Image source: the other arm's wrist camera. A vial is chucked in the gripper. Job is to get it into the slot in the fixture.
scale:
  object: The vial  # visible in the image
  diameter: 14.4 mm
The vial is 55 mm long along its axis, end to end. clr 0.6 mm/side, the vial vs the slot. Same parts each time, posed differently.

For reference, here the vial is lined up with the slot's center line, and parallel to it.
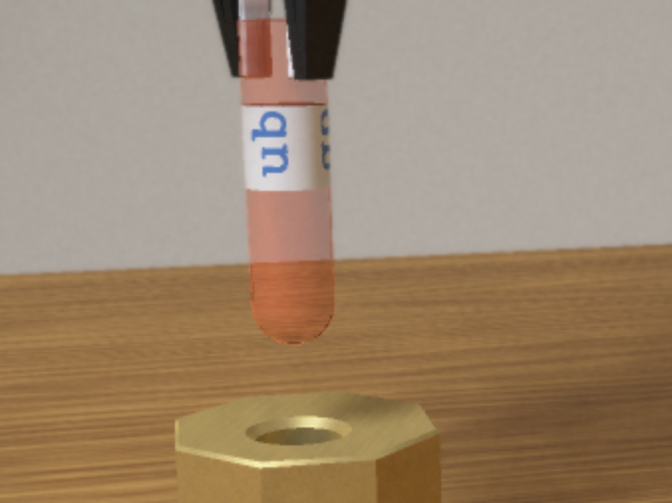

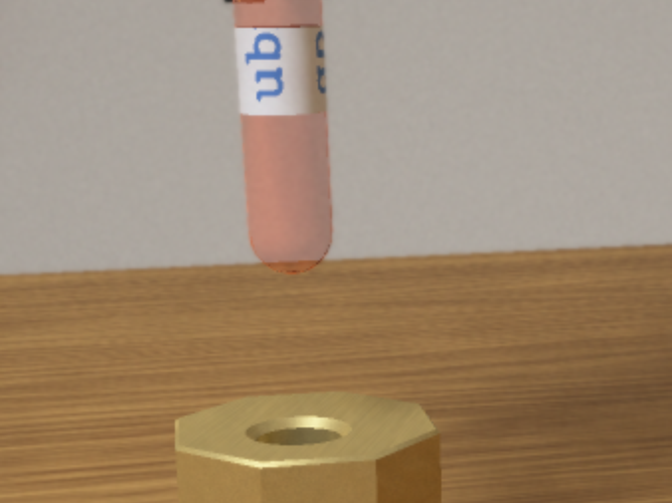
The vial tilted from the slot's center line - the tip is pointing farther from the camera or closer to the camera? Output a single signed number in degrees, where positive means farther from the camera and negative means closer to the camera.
2.1

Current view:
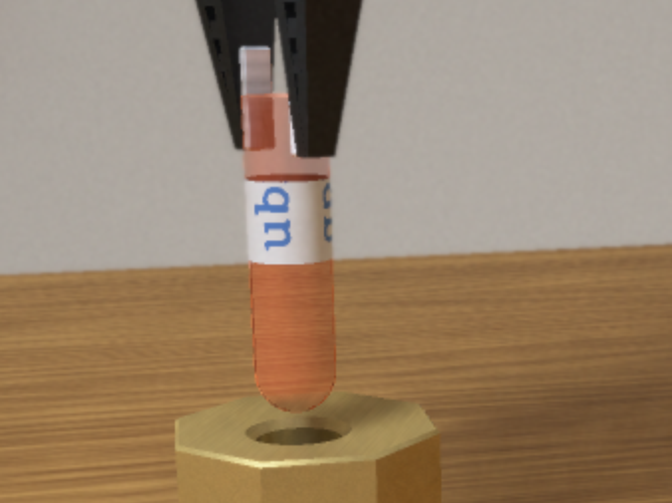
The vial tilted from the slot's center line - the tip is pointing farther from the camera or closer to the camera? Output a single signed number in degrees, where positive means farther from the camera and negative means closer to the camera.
0.5

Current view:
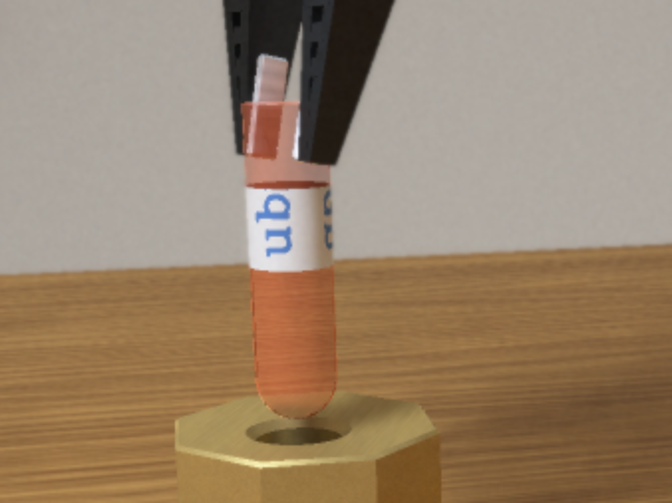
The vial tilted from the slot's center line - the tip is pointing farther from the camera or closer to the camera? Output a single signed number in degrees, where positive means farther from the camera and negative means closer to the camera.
0.0

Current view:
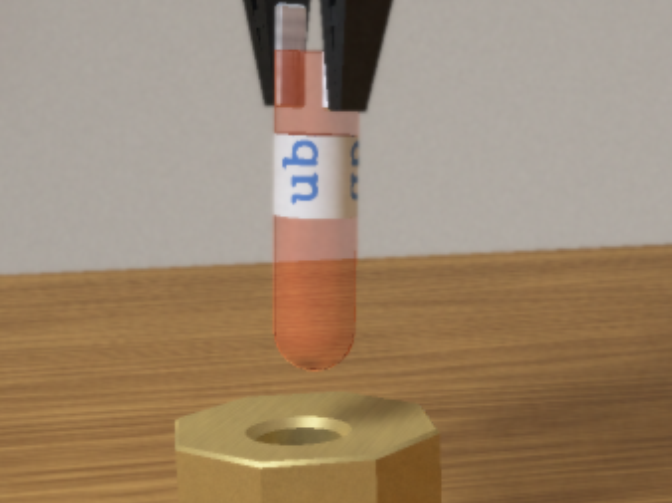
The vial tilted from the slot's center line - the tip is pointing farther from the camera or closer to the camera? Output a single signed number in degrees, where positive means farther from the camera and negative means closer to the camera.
-1.5

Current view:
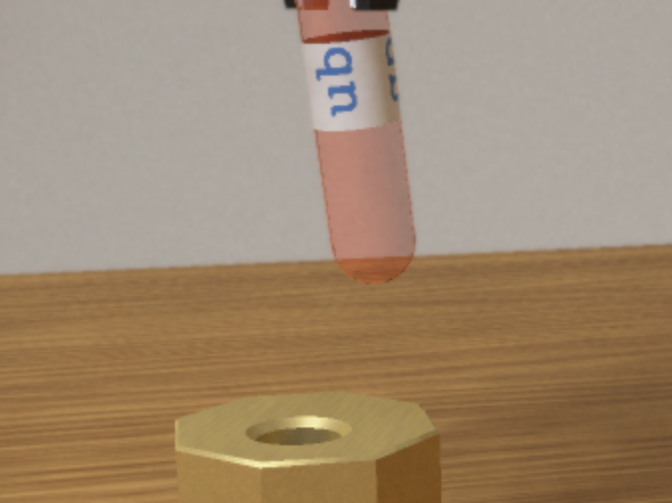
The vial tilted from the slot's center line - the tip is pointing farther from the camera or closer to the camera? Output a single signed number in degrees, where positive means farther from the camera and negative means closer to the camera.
6.2

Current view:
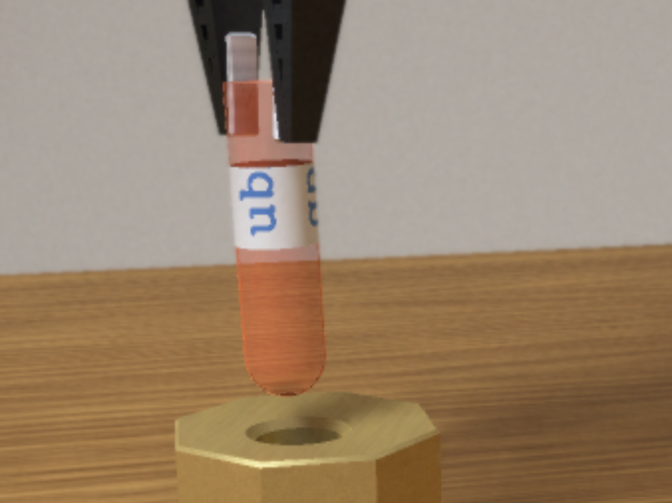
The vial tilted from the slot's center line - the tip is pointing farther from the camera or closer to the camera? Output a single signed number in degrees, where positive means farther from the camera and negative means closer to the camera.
0.3
